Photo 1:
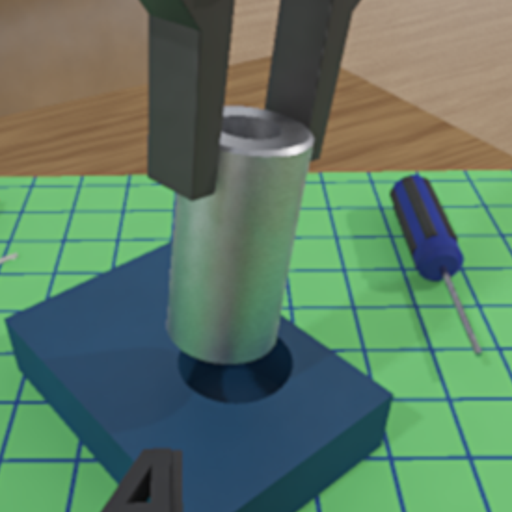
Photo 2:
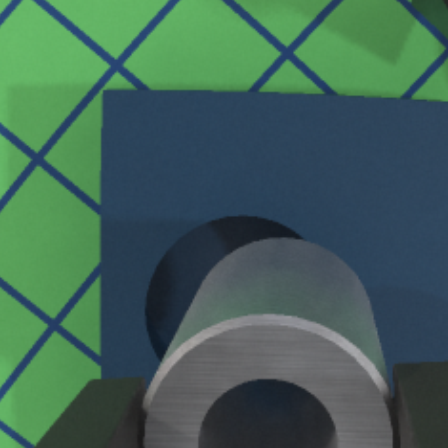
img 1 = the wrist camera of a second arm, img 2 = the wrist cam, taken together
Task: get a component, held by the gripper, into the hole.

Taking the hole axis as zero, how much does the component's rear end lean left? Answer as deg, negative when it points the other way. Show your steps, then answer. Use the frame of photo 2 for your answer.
Leading end at (281, 329)
50 mm back along its center line: (271, 412)
If it were straight, that would be at (325, 409)
The difference has a component of 53.3 px left
At about 7.03 px/mm, that's 53.3 / 7.03 = 7.6 mm
Its rear end leans asin(7.6 / 50) = 9° that way, so its leading end points right
=> +9
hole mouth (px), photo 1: (235, 360)
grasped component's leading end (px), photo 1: (221, 329)
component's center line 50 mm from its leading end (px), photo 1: (241, 179)
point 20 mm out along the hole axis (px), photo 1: (235, 315)
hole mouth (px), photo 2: (240, 310)
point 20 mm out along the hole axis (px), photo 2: (249, 333)
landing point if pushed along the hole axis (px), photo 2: (270, 308)
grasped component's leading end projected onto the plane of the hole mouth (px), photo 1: (221, 369)
